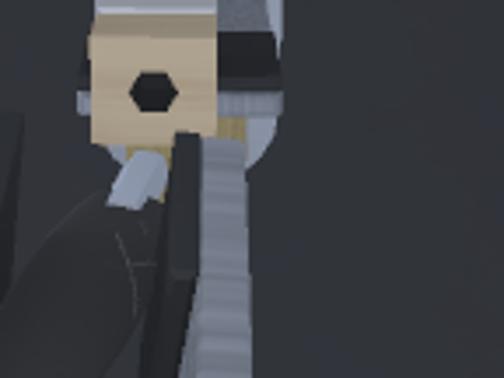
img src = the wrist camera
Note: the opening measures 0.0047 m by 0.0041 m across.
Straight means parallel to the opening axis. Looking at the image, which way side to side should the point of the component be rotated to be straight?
Left
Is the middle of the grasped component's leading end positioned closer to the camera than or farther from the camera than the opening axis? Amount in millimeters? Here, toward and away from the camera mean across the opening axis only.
Farther, 3.3 mm
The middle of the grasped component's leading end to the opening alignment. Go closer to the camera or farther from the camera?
Closer
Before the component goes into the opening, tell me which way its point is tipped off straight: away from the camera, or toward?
Toward
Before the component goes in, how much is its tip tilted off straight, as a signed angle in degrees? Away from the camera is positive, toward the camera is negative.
-5°
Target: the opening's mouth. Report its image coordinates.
(153, 92)
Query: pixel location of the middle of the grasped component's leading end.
(148, 168)
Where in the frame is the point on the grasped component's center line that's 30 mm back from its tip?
(33, 377)
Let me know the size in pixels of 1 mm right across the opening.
10.8
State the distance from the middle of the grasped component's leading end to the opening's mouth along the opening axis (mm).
9.4 mm
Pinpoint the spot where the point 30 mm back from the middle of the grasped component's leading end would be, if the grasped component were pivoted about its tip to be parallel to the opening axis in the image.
(126, 364)
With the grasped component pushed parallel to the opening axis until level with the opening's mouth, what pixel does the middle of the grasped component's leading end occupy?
(153, 125)
